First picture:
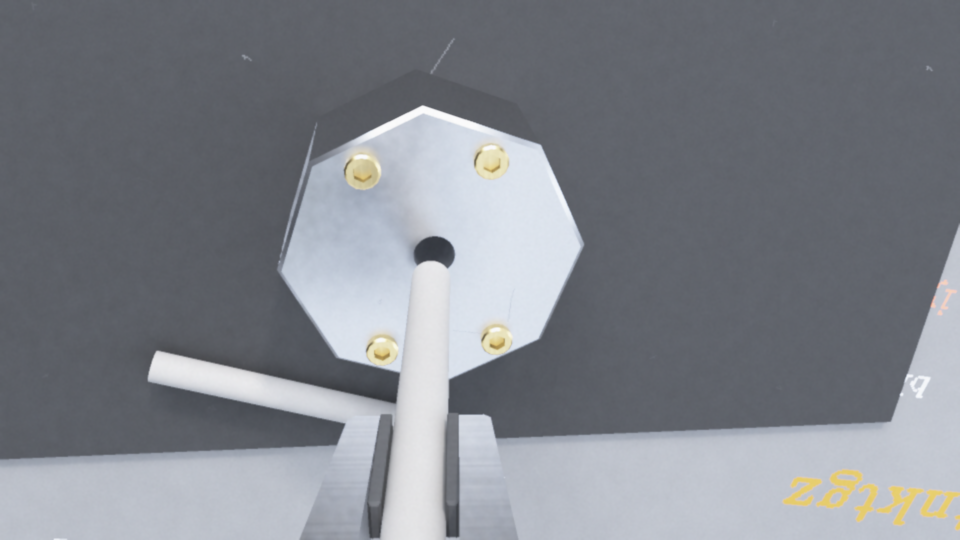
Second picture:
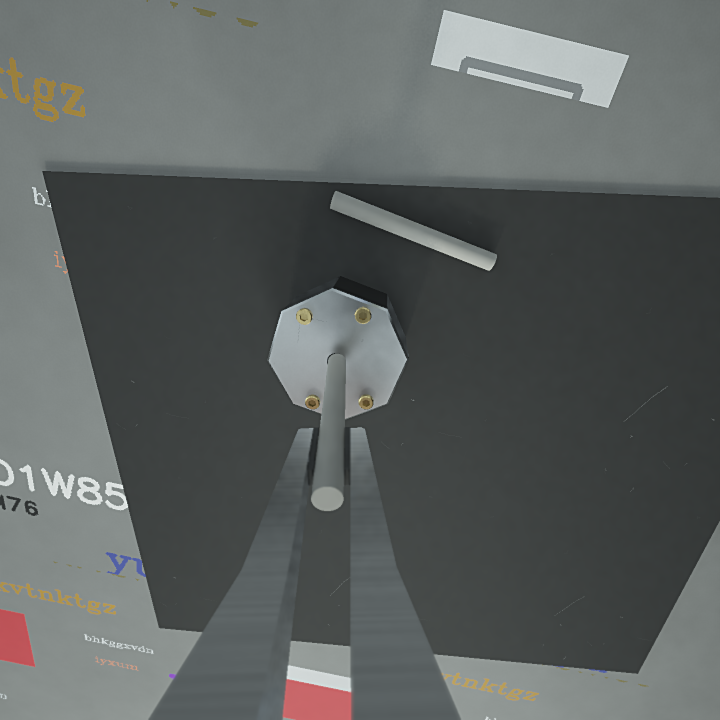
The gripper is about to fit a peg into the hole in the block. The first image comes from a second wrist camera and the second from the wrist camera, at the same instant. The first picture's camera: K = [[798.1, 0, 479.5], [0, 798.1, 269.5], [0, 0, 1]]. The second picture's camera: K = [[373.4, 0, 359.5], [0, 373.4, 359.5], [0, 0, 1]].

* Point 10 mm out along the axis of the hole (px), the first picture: x=437, y=278
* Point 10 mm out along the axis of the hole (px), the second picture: x=333, y=371
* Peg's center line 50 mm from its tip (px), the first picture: x=420, y=435

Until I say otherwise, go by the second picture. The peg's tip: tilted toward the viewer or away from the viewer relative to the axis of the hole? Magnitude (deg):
Toward, 1.0°
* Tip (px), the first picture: x=431, y=278

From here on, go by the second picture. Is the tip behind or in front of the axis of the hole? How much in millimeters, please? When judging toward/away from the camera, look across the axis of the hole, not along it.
In front, 3 mm

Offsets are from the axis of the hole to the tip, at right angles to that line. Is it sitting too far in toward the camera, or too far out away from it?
Too far in toward the camera
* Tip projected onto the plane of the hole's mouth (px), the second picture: x=338, y=356

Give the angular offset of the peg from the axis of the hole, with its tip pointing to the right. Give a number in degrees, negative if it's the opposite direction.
-5.7

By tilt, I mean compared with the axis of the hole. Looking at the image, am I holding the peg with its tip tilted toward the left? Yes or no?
Yes
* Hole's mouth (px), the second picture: x=336, y=362
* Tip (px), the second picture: x=337, y=361
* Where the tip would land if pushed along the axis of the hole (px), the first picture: x=429, y=266
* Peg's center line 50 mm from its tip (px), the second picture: x=331, y=434
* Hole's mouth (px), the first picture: x=434, y=255

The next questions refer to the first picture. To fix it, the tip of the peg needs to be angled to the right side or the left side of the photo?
It needs to be angled to the left side.
